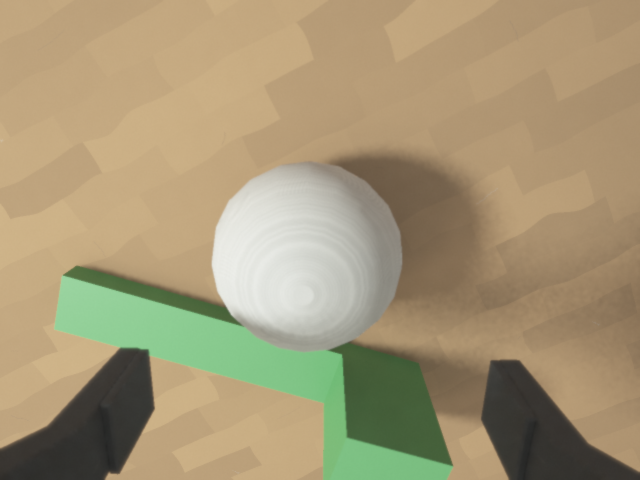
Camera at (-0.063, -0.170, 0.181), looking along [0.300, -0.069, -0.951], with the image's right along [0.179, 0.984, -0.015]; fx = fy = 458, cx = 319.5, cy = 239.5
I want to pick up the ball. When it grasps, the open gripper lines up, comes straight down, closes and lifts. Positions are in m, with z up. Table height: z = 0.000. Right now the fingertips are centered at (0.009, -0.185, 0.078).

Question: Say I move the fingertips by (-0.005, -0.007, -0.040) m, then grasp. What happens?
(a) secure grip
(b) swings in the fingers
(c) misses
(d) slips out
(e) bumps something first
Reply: a

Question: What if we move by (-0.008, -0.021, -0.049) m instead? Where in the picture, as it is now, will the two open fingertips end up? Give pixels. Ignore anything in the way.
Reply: (140, 288) and (381, 295)

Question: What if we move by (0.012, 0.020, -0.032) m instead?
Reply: (255, 344) and (516, 352)

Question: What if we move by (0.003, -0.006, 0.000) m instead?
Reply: (134, 393) and (462, 403)
